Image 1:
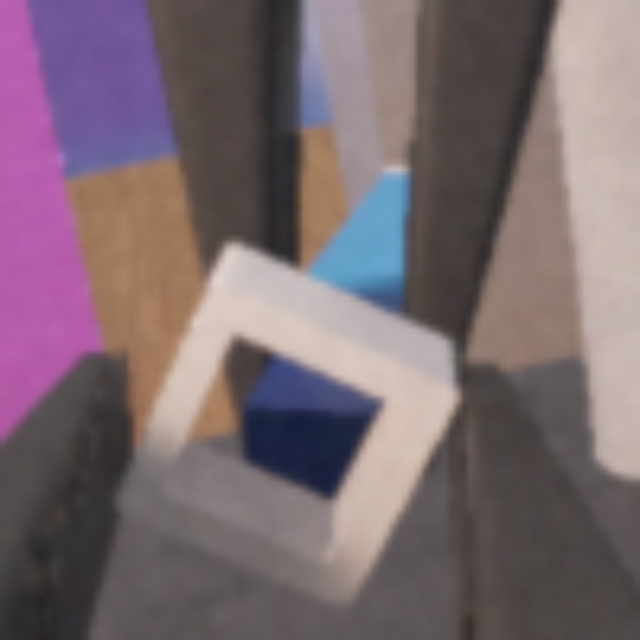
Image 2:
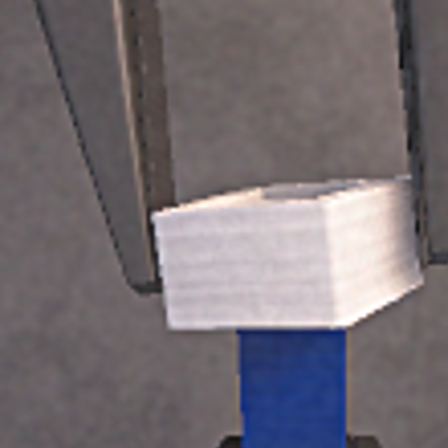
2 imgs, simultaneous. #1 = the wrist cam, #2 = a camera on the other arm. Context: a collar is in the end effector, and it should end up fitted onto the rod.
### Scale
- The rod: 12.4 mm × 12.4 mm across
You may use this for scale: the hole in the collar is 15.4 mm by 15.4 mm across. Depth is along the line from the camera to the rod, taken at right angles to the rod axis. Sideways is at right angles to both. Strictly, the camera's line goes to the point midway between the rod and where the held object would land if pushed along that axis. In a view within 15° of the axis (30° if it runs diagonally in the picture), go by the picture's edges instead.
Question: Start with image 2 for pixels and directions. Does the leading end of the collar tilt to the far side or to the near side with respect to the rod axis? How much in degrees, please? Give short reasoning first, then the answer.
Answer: If it were straight, the collar would be seen about 75° from end-on
It's seen about 79° from end-on
Its back end leans 79 - 75 = 4° to the far side, so its leading end points to the near side
Final answer: 4° to the near side
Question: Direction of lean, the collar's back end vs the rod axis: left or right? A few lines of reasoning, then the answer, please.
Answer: Leading end at (299, 305)
10 mm back along its center line: (289, 218)
If it were straight, that would be at (297, 218)
The difference has a component of 8.2 px left
At about 9.08 px/mm, that's 8.2 / 9.08 = 0.9 mm
Its back end leans asin(0.9 / 10) = 5° that way, so its leading end points right
Final answer: left
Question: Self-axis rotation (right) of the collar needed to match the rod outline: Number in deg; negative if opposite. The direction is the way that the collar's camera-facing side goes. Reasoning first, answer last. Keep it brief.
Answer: Across its leading end, its midline runs from (218, 306) to (387, 305)
Matched to the rod, that would run from (204, 315) to (395, 296)
So it's rolled about 24° left
Final answer: 24
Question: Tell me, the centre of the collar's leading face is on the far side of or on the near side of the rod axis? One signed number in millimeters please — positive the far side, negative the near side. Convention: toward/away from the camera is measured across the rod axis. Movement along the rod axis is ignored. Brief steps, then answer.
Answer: Image 2: leading end at (299, 305), rod at (293, 300)
Image 1: leading end at (293, 398), rod at (308, 474)
Let g be the gap along the axis, d the offset away from image 2's camera, and s the offset to the right in image 2
s ≈ 0.6 mm
In image 2 it looks -0.5 mm out along the axis: 0.97 g + 0.26 d = -0.5
In image 1 it looks -5.6 mm out along the axis: 0.36 g + 0.83 d + 0.43 s = -5.6
Solving: g = 1.6 mm, d = -7.7 mm
Final answer: -7.7
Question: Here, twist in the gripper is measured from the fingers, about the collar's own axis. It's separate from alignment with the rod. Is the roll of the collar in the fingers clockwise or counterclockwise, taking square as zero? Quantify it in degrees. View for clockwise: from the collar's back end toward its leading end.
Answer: 24° clockwise
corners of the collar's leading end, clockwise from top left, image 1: (230, 240), (456, 343), (352, 545), (136, 451)
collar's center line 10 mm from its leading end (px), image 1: (285, 439)
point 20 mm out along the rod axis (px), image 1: (270, 555)
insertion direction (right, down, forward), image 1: [0.11, -0.31, 0.95]
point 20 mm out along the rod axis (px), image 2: (290, 136)
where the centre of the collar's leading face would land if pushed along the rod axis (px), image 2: (299, 318)
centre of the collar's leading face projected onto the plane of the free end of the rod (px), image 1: (295, 393)
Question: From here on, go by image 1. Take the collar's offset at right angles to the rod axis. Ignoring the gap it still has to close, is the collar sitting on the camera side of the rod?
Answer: Yes
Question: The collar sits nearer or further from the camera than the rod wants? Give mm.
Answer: Nearer, 6.4 mm.
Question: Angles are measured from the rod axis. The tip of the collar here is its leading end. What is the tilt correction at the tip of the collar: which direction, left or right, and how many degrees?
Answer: Right, 7°
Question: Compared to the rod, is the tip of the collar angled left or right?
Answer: Left.
